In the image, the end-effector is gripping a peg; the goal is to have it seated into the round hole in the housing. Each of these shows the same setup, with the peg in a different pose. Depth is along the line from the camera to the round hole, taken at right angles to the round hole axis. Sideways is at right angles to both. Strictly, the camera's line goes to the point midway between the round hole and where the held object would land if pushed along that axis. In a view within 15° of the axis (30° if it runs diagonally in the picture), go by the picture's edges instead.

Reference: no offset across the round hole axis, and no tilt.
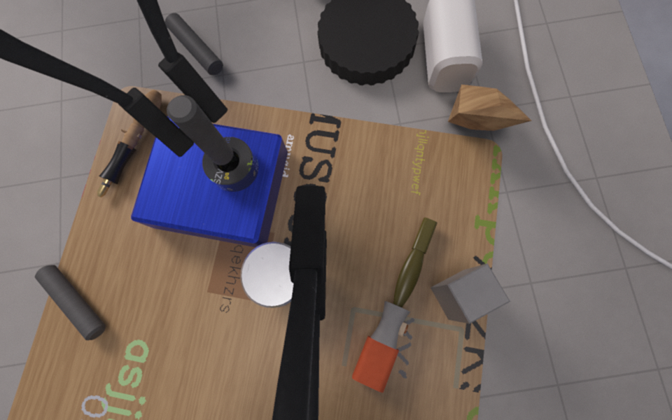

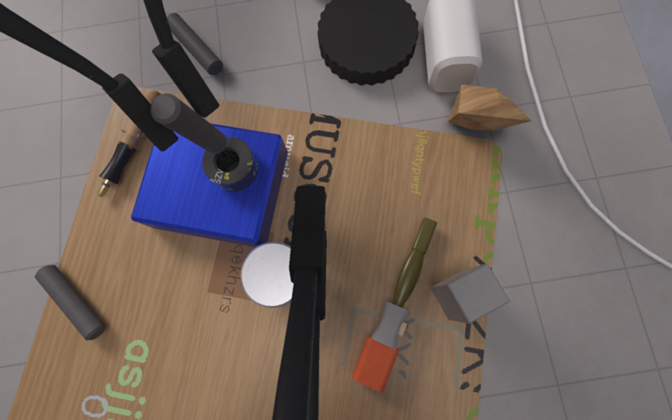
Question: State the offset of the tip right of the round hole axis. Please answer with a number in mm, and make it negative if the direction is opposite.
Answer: -1

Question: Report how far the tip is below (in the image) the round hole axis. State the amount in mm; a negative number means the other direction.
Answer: -4

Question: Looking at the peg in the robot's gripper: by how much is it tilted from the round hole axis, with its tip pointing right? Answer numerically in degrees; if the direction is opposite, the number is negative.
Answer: 2
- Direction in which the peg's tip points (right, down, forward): [0.08, 0.09, 0.99]

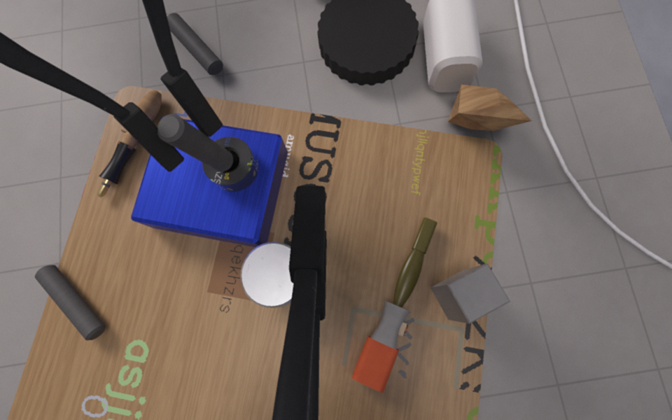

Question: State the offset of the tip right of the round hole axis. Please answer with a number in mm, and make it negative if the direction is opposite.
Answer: -1

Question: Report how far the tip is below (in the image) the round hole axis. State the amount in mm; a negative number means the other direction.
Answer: 1

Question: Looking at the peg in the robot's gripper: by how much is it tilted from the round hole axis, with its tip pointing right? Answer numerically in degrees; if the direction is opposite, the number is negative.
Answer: 6
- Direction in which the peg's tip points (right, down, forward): [0.14, 0.15, 0.98]

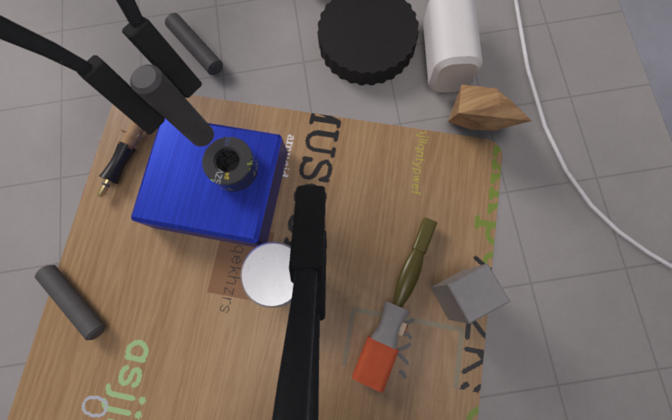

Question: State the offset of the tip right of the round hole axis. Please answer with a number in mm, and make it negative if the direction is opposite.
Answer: -5

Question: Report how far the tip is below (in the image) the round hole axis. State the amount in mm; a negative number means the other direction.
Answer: -4

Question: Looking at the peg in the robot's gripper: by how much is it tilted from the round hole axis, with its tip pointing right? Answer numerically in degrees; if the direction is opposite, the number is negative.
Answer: 2
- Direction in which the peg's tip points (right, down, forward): [0.08, 0.23, 0.97]

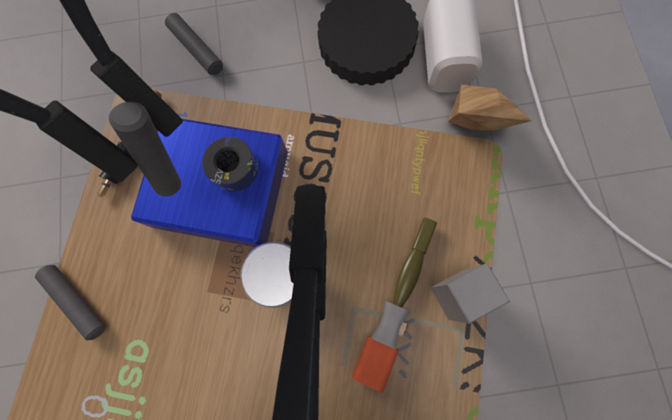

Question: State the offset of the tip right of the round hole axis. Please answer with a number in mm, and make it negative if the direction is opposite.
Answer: -13

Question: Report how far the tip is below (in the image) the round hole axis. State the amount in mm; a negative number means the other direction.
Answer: 22

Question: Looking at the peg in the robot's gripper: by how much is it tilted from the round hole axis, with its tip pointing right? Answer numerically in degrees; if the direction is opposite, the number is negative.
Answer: -10
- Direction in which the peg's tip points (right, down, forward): [-0.13, 0.39, 0.91]

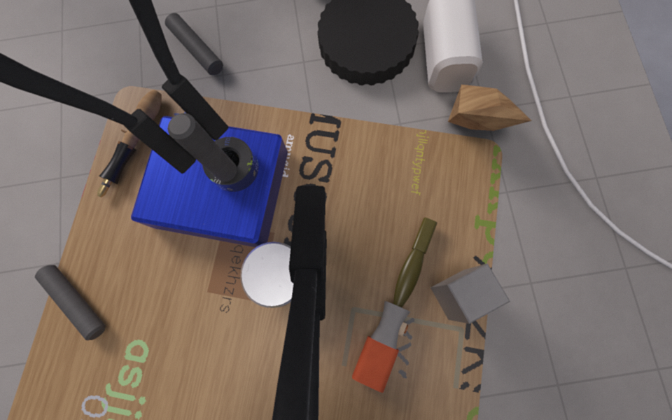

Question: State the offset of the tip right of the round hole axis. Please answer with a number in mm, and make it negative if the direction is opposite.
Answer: 0

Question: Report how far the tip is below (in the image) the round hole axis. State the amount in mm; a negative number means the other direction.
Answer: 6

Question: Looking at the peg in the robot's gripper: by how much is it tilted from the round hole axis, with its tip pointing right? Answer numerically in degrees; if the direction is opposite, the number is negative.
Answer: 4
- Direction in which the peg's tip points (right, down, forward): [0.10, 0.28, 0.95]

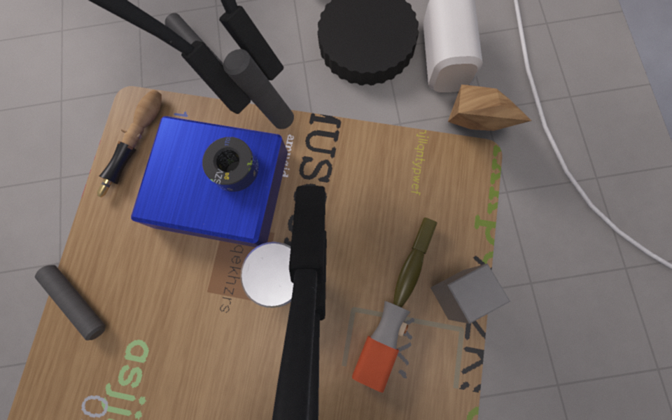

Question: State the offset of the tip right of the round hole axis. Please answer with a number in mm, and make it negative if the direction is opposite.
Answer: 34

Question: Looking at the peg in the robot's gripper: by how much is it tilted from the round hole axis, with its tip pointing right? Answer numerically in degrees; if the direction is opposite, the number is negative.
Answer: 10
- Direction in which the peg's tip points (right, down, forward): [0.26, 0.26, 0.93]

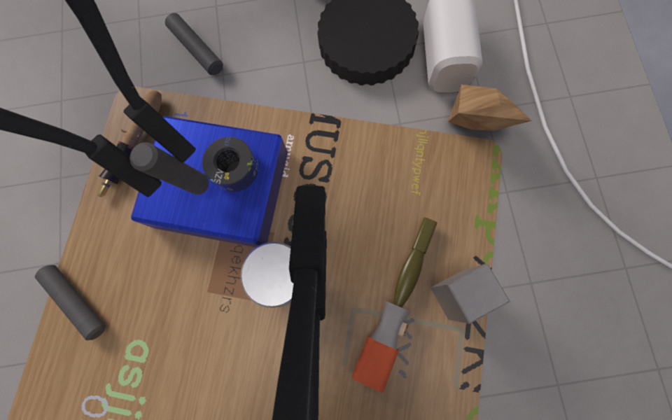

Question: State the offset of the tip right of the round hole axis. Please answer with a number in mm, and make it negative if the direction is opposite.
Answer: -13

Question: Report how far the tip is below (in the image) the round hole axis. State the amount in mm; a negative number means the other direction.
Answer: 12

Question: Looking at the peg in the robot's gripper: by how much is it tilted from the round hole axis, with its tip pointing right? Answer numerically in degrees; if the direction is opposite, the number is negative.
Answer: 4
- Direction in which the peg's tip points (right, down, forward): [0.10, 0.16, 0.98]
